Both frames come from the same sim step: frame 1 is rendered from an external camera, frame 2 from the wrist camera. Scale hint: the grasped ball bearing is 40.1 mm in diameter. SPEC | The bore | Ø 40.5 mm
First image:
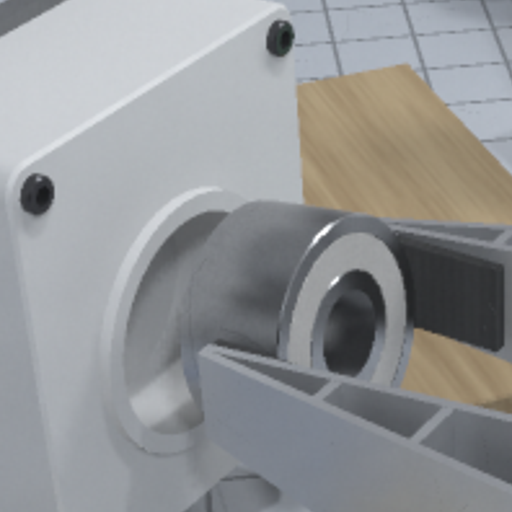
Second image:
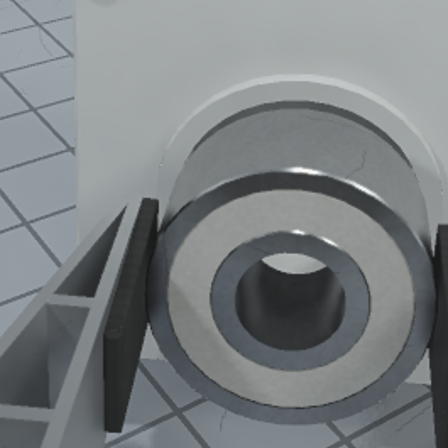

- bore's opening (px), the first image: (196, 324)
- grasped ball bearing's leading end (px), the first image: (255, 318)
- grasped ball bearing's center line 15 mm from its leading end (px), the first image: (326, 331)
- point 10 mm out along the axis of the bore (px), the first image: (242, 339)
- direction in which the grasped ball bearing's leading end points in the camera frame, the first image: [-0.82, -0.22, 0.53]
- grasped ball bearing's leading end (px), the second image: (296, 229)
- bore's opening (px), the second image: (298, 206)
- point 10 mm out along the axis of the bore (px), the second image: (295, 244)
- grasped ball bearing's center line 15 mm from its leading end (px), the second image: (291, 283)
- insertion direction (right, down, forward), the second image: [0.06, -0.41, 0.91]
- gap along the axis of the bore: 13.2 mm
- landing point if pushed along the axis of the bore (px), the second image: (300, 180)
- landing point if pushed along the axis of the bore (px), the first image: (193, 298)
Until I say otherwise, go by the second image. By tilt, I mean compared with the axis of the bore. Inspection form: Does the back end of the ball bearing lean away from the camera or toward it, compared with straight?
The back end leans 7° toward the camera.
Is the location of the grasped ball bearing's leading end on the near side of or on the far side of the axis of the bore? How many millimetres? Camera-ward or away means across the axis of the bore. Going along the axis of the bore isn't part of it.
near side, 5.2 mm
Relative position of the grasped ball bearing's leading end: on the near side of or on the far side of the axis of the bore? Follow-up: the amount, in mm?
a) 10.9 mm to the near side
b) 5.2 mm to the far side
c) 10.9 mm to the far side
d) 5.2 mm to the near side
d
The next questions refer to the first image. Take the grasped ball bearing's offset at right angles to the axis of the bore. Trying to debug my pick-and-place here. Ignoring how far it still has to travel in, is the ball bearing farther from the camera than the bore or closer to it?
Closer
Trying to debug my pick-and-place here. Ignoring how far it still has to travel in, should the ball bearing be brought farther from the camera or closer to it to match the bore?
Farther
